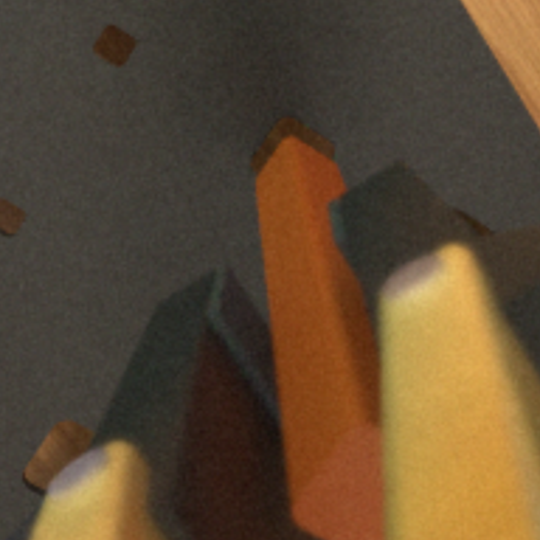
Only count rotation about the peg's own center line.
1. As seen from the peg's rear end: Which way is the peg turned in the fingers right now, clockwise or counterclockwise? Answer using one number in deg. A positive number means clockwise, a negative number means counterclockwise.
-25

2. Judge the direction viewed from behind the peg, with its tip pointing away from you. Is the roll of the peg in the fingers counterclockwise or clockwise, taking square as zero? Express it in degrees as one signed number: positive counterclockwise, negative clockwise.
25

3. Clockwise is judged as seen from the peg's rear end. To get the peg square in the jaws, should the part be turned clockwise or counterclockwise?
clockwise
